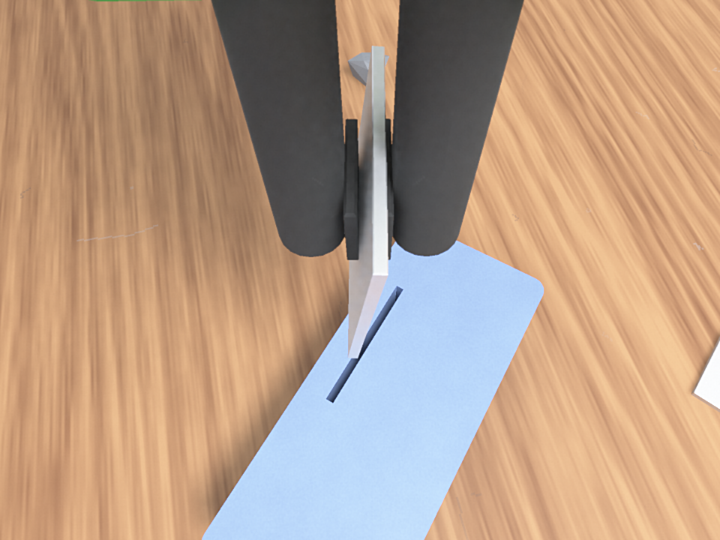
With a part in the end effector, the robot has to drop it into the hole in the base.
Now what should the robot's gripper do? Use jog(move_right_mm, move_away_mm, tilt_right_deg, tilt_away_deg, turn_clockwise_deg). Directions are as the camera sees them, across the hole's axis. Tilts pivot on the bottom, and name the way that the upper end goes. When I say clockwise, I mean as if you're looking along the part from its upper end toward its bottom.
jog(2.9, -1.9, -6, 5, 31)
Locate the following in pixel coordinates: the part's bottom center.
[353, 270]
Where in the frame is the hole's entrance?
[366, 341]
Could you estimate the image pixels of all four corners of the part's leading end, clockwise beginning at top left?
[350, 192], [358, 193], [357, 358], [347, 358]
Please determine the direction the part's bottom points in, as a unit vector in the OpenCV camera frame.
[-0.09, 0.39, 0.92]
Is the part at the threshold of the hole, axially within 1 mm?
No
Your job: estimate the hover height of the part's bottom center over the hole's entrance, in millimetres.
47
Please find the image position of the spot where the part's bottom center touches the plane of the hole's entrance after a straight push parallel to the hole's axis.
[357, 336]
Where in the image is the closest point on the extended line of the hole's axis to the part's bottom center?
[365, 276]
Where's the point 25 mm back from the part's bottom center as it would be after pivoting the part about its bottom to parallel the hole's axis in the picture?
[350, 214]
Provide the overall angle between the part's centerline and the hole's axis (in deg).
8
